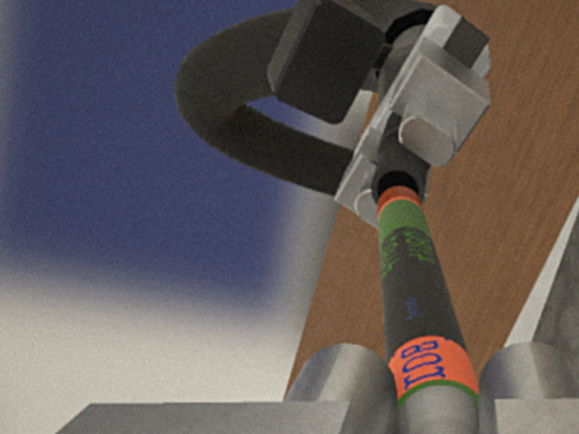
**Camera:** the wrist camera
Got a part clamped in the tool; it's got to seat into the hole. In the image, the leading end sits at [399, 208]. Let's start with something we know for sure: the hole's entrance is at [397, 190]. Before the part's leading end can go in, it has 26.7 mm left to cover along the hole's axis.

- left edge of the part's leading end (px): [380, 203]
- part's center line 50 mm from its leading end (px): [408, 258]
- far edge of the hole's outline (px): [393, 209]
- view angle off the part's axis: 14°
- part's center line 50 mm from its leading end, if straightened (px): [383, 289]

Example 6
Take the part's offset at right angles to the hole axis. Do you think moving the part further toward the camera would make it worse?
Yes

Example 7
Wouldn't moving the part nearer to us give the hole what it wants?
No

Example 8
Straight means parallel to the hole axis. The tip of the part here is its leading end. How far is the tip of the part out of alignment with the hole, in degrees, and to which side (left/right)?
5 degrees, left

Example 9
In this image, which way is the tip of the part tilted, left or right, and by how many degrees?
Left, 5 degrees

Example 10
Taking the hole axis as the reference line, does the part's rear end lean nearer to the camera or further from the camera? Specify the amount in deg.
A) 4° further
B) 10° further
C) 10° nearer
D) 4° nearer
C

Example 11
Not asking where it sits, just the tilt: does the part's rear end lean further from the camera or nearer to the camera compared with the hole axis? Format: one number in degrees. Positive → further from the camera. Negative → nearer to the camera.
-10
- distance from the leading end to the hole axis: 5.5 mm
